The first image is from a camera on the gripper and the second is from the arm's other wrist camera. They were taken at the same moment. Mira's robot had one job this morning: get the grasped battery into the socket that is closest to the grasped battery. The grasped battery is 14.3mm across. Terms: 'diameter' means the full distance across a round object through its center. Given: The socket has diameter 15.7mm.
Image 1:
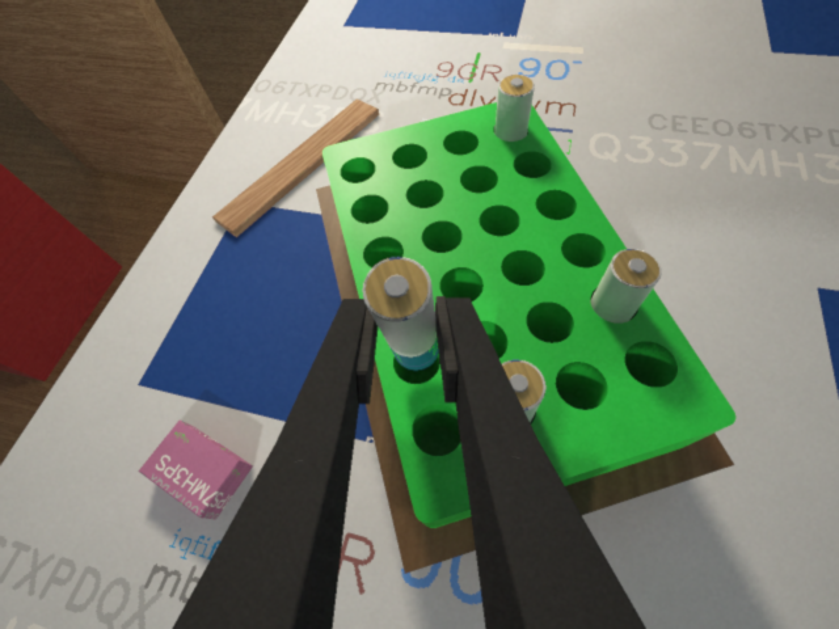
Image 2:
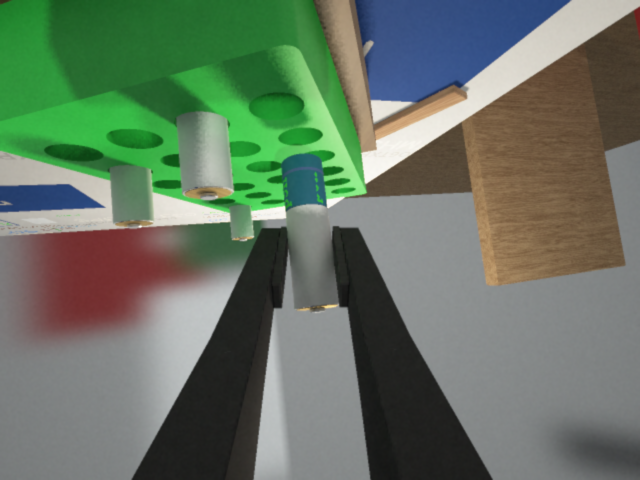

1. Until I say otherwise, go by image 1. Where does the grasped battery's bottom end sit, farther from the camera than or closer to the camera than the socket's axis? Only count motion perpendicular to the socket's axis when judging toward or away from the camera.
farther
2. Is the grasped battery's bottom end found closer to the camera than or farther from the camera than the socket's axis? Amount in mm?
0.8 mm farther
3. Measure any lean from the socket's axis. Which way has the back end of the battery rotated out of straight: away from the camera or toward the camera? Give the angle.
Toward the camera, 10°
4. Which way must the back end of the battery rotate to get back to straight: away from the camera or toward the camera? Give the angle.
Away from the camera, 10°
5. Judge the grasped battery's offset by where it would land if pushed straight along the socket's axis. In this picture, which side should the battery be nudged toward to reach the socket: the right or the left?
It should be nudged toward the left.
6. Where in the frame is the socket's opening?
(416, 361)
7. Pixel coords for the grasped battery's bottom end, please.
(416, 347)
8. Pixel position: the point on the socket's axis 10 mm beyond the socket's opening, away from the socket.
(413, 349)
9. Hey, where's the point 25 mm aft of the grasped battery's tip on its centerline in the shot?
(408, 324)
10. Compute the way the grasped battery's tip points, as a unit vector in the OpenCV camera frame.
[0.07, 0.32, 0.95]
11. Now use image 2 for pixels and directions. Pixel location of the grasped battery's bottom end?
(301, 163)
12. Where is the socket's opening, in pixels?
(300, 137)
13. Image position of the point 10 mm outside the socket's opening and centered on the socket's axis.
(303, 164)
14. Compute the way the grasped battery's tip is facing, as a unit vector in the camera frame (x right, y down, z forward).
[-0.11, -0.96, 0.25]
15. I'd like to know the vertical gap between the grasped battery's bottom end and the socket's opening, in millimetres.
9.0
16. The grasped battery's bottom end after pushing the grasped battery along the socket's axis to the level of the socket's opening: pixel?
(298, 138)
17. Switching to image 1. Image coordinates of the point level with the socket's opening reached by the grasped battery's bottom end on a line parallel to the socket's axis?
(418, 358)
